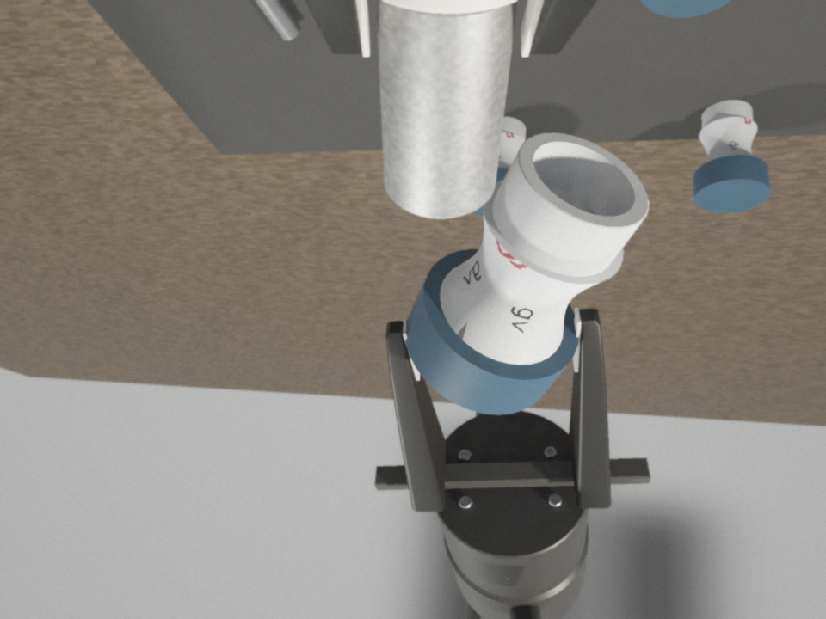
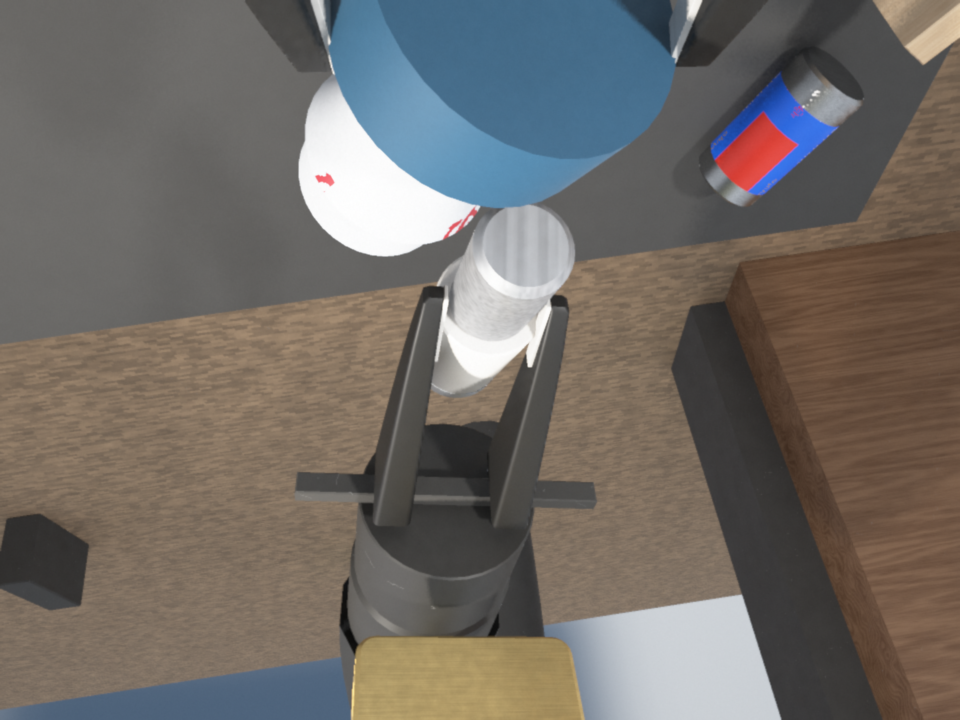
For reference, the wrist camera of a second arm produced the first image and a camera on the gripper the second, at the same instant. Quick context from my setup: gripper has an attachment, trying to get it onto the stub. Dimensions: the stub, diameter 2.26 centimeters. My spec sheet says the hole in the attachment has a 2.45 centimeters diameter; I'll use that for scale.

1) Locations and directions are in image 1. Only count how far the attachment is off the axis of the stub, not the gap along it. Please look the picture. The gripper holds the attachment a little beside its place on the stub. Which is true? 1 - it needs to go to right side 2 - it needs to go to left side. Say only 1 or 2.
2
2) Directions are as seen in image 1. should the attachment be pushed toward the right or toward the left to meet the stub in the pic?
toward the left
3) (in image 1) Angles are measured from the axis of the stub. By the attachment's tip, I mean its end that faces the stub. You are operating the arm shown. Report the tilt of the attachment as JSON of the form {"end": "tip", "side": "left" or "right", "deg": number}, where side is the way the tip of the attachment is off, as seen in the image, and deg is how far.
{"end": "tip", "side": "right", "deg": 16}
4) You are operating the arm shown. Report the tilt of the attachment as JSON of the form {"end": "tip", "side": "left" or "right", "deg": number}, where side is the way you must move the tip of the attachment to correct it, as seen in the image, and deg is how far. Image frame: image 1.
{"end": "tip", "side": "left", "deg": 16}
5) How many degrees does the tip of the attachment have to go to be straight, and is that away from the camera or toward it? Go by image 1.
4°, toward the camera
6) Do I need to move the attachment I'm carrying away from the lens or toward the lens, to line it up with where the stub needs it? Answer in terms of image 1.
I need to move it toward the lens.
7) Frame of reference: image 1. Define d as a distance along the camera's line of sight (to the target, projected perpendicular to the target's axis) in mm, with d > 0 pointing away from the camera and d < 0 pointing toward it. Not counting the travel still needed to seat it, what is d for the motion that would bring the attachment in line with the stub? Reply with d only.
-15.1
